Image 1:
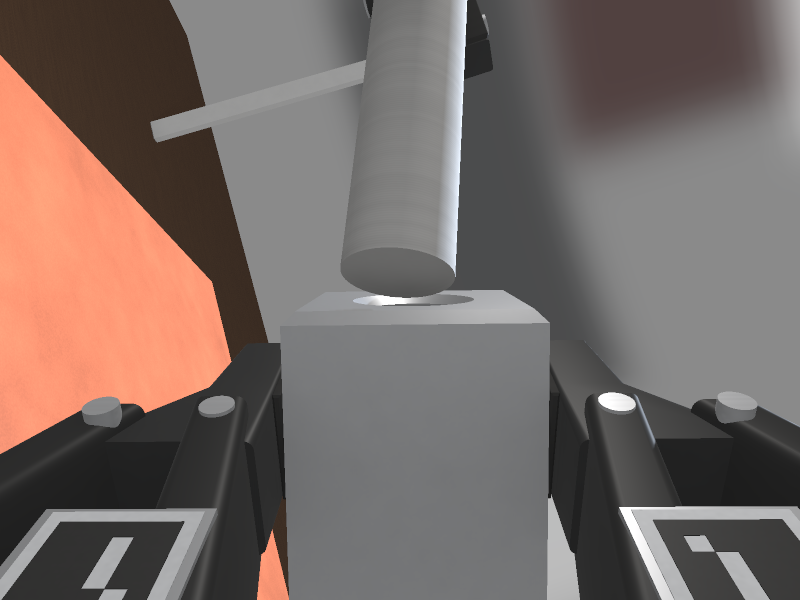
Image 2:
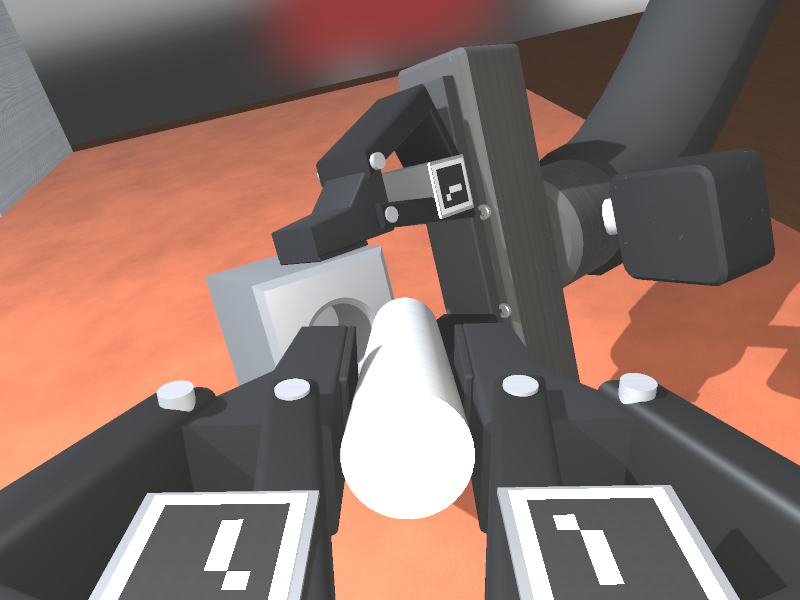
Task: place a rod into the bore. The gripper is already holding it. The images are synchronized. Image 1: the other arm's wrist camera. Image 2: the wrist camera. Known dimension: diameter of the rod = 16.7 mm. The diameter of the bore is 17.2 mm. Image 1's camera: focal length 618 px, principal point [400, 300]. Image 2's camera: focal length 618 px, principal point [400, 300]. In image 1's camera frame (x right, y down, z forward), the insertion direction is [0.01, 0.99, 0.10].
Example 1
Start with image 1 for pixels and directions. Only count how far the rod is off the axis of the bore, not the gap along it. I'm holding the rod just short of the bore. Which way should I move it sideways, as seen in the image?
Right.

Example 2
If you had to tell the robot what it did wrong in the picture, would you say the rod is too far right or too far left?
I'd say it's too far left.

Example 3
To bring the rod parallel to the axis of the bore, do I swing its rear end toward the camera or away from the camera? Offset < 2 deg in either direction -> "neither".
toward

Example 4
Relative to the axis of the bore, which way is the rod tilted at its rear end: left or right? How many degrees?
right, 5 deg

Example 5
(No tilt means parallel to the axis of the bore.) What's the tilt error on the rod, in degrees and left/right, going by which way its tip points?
5° left

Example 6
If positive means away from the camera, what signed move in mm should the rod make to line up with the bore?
+15 mm
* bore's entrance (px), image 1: [413, 299]
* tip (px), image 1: [397, 274]
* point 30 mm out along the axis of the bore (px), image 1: [411, 117]
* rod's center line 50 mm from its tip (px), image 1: [419, 19]
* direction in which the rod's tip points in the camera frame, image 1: [-0.07, 0.92, -0.39]
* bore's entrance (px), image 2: [344, 337]
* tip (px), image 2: [405, 329]
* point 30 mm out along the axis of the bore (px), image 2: [402, 356]
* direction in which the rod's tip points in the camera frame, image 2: [0.01, -0.14, 0.99]
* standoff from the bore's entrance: 5 mm
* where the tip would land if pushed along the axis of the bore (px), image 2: [395, 327]
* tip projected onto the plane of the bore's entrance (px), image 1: [398, 309]
